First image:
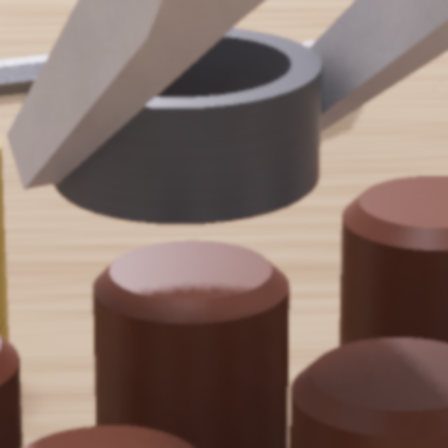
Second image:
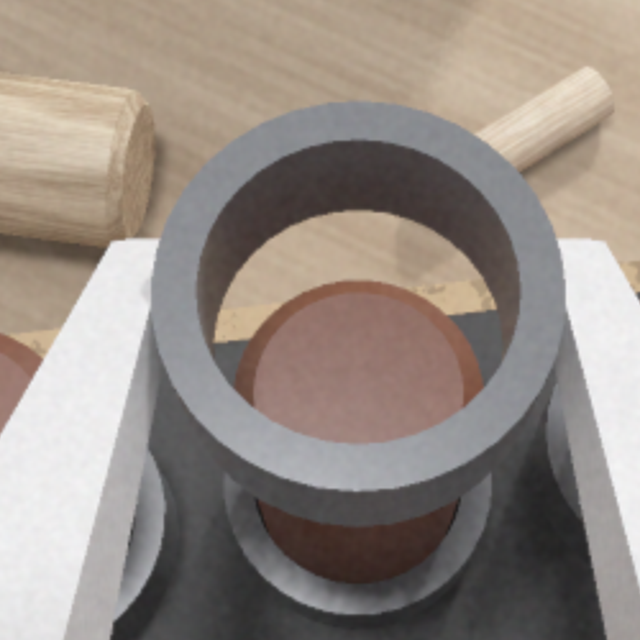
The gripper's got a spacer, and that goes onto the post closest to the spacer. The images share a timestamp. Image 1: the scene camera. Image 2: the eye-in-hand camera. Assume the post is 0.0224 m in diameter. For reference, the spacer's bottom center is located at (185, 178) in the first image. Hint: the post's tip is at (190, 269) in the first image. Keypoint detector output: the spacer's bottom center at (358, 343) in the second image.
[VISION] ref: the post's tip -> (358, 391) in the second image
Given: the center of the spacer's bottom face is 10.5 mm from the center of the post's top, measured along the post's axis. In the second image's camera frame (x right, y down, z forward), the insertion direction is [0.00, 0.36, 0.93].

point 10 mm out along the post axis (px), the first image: (190, 185)
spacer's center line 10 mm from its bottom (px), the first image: (185, 92)
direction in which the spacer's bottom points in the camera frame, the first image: [0.05, 0.91, 0.42]
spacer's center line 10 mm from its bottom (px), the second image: (358, 300)
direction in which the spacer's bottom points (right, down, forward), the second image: [0.00, 0.35, 0.94]
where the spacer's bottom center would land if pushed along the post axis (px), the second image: (358, 380)
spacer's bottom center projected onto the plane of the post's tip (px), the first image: (186, 266)

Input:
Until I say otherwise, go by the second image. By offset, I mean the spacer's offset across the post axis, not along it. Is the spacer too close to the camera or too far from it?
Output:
Too far

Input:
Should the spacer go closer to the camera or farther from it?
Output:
Closer

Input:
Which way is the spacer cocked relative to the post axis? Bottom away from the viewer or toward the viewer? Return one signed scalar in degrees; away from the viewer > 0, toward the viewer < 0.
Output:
0

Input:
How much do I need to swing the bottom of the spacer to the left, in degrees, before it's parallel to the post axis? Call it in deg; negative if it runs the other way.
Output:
0
